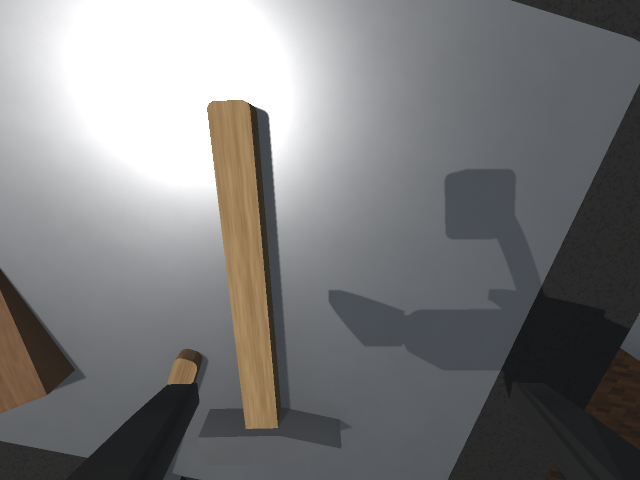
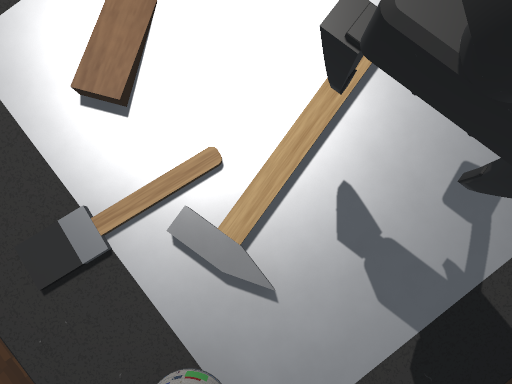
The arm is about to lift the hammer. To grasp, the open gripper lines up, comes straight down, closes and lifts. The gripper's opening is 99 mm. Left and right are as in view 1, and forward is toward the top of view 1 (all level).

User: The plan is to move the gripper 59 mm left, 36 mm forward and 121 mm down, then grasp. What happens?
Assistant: It swings in the fingers, since they grip too far from its center of mass.

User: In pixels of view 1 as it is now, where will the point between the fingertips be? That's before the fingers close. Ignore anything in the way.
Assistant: [246, 208]

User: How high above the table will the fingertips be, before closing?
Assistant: 11 mm

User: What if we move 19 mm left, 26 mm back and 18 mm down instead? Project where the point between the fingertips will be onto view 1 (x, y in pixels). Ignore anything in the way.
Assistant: [299, 412]

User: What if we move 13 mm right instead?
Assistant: [394, 391]

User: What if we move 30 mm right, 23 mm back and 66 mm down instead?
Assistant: [396, 338]

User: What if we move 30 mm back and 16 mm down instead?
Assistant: [347, 426]

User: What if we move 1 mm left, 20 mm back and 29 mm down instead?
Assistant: [342, 382]

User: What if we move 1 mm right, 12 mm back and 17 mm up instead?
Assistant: [363, 469]
